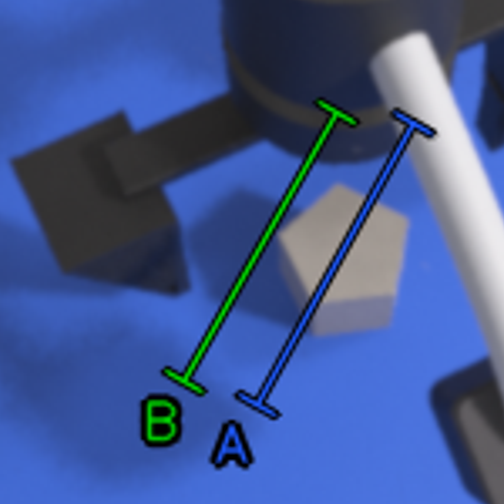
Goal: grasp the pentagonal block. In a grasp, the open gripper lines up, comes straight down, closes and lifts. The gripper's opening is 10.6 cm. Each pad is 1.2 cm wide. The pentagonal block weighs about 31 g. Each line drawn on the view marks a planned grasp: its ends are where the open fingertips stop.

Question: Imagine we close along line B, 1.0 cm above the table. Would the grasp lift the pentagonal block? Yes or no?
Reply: No
